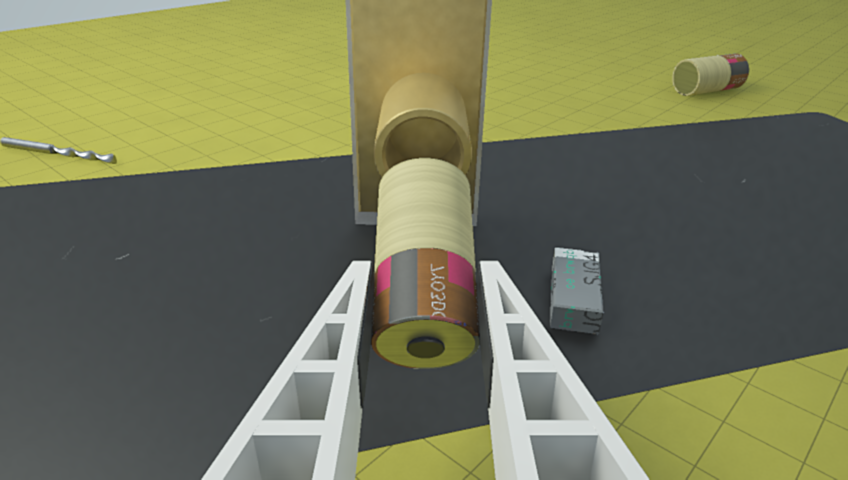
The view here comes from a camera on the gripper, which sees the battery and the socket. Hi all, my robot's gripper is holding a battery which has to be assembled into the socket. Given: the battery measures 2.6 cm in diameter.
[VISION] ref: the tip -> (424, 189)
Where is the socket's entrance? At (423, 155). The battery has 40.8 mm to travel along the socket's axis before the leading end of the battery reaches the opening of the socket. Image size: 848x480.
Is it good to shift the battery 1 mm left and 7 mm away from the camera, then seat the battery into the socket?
No. Tilt the battery's rear end 21 degrees towards the camera, pivoting on its tip. Then make that move, and push it straight in.
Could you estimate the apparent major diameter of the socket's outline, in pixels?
76 px
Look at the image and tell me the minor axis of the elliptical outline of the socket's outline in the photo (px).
70 px
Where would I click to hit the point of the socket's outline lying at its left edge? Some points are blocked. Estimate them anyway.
(385, 155)
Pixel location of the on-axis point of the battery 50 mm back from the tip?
(425, 345)
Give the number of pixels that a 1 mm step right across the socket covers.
2.9
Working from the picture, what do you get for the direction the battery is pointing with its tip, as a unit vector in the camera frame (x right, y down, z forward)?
[-0.01, -0.78, 0.62]
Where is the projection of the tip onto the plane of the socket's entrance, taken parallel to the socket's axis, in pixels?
(424, 137)
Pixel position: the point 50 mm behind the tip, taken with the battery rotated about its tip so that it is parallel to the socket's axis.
(424, 291)
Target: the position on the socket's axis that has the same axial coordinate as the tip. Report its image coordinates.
(422, 210)
